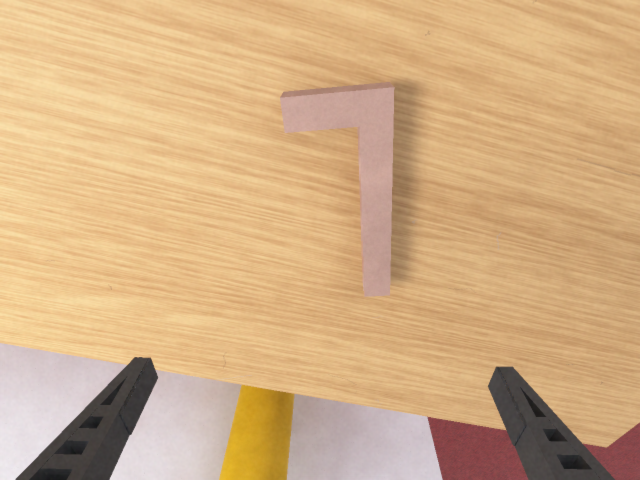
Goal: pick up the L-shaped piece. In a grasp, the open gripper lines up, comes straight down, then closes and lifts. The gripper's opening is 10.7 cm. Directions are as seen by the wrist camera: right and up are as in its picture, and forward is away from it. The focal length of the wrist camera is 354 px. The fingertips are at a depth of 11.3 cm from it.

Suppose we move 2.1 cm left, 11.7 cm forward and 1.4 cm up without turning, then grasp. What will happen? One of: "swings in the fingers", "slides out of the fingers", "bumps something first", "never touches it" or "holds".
bumps something first

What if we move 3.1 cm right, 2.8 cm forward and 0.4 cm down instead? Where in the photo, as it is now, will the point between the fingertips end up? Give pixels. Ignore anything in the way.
[399, 356]

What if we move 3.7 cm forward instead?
[321, 339]

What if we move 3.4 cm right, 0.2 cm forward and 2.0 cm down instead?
[426, 430]

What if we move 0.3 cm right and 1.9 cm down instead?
[331, 432]

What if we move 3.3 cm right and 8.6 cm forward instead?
[380, 314]

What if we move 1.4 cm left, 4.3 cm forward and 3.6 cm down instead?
[289, 416]

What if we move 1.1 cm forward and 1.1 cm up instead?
[321, 329]
